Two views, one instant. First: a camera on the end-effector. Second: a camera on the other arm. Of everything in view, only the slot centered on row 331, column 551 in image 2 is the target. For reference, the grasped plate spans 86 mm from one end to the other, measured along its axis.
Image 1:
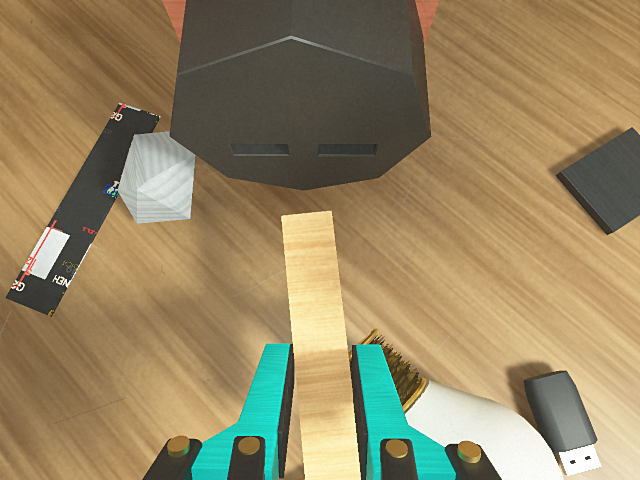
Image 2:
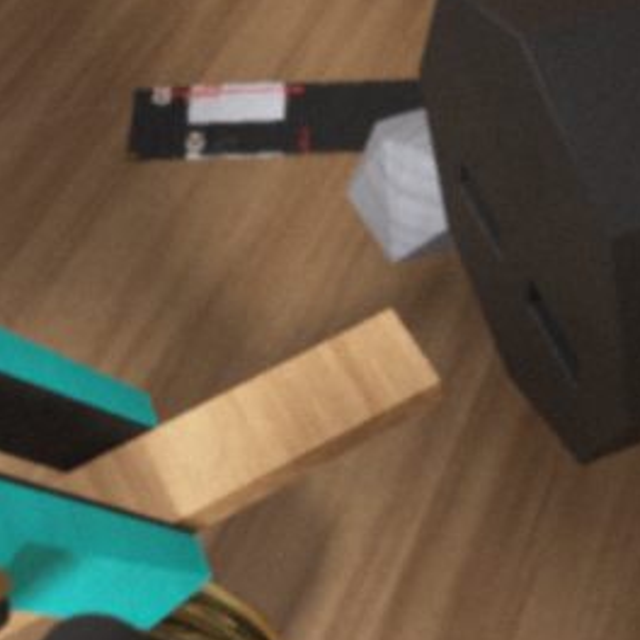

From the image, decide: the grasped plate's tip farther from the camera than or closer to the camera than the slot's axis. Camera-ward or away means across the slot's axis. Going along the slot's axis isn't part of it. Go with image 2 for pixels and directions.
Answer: farther
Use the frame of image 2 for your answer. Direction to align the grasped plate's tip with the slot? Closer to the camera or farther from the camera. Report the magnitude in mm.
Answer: closer, 18 mm
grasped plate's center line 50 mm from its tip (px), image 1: (322, 366)
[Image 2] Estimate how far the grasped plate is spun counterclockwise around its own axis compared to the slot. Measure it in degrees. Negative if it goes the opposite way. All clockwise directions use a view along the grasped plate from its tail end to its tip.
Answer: 1
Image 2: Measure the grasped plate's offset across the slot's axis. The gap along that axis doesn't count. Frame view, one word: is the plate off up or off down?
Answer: up
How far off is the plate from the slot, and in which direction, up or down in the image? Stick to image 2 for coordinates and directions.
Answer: 4 mm up
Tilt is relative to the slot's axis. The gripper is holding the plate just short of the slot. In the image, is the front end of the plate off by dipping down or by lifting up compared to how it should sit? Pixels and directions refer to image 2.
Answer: up
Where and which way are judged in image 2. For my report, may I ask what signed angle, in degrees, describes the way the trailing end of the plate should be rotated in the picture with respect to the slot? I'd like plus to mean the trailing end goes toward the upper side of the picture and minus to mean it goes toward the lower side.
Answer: +8°
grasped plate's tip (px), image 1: (306, 215)
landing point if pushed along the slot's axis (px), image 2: (514, 319)
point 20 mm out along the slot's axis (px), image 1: (348, 208)
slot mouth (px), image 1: (347, 150)
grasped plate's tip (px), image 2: (418, 353)
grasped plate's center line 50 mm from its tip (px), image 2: (136, 501)
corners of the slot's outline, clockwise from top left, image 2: (527, 276), (577, 361), (575, 387), (526, 303)
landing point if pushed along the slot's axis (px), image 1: (307, 168)
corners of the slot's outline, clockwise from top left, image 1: (319, 144), (376, 144), (373, 155), (319, 155)
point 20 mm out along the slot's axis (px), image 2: (432, 373)
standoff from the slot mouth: 17 mm
